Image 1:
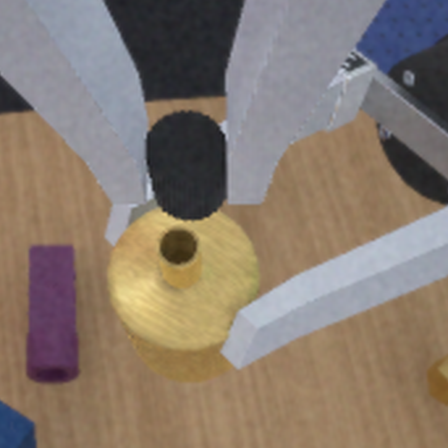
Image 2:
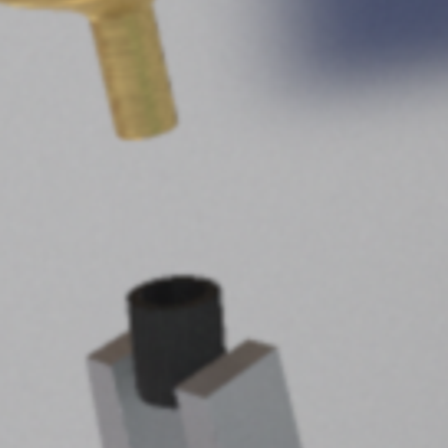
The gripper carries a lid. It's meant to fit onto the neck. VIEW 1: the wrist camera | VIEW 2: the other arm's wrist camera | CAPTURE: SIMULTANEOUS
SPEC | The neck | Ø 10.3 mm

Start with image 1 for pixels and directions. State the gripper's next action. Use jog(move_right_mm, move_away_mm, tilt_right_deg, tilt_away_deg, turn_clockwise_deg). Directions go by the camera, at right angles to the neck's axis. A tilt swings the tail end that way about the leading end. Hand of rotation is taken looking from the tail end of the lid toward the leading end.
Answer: jog(-4.4, -4.6, 0, -7, 0)

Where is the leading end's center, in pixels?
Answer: [190, 186]

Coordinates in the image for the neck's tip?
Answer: [178, 246]

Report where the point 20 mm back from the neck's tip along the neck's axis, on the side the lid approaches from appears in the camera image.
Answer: [173, 220]

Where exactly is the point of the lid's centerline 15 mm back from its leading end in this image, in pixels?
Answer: [186, 151]

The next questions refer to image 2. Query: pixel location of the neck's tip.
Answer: [147, 129]

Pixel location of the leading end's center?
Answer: [173, 292]

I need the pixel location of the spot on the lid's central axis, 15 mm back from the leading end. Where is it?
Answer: [181, 374]

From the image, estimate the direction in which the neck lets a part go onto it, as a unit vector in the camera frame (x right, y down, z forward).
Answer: [-0.24, -0.93, -0.27]

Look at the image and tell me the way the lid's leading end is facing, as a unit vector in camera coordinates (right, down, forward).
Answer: [-0.13, -0.97, -0.22]

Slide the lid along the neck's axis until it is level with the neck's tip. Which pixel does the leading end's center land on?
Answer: [140, 142]

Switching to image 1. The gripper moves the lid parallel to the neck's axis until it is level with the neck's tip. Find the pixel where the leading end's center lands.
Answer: [194, 224]
